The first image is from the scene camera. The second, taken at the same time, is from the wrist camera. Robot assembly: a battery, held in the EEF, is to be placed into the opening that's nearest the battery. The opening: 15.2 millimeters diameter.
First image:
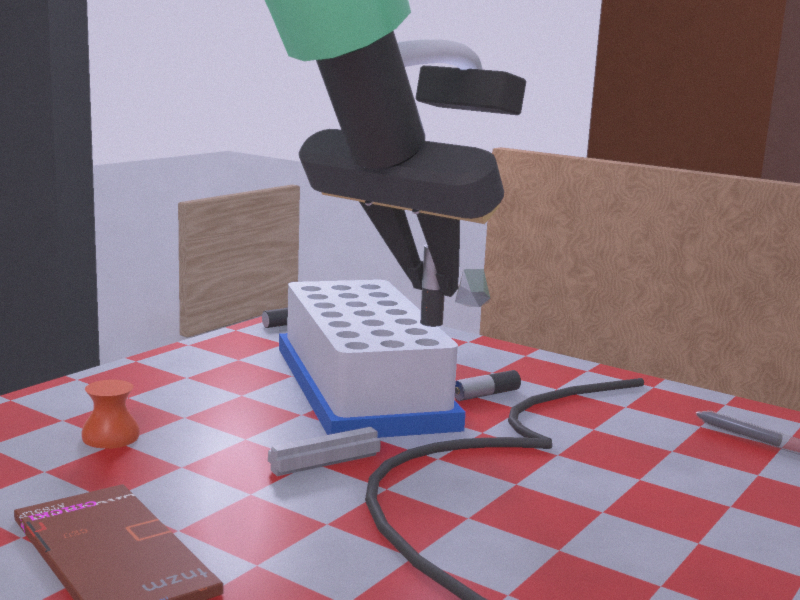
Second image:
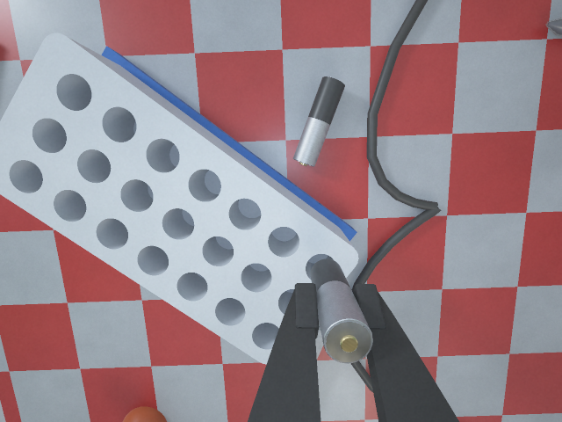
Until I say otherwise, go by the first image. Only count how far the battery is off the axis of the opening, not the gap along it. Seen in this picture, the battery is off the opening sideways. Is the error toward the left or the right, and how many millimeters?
Toward the right, 2.0 mm

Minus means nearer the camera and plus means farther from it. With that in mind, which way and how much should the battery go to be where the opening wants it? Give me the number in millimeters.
-1.4 mm

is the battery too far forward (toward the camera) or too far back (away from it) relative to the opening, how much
too far back, 1.4 mm

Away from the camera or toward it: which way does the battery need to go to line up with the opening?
toward
